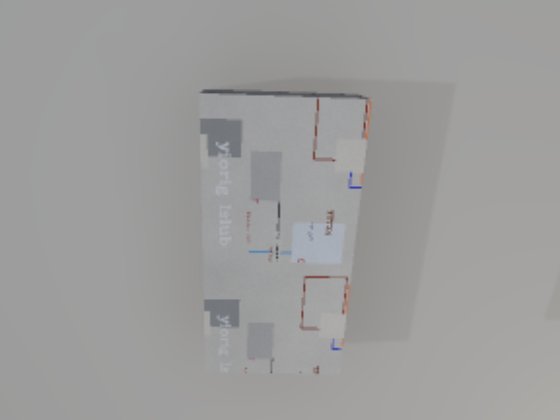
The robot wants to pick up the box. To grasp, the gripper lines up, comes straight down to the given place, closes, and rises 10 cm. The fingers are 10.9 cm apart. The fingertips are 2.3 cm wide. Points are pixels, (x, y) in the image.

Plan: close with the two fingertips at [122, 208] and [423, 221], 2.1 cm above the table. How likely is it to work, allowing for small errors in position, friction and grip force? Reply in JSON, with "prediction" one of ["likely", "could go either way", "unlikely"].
{"prediction": "likely"}
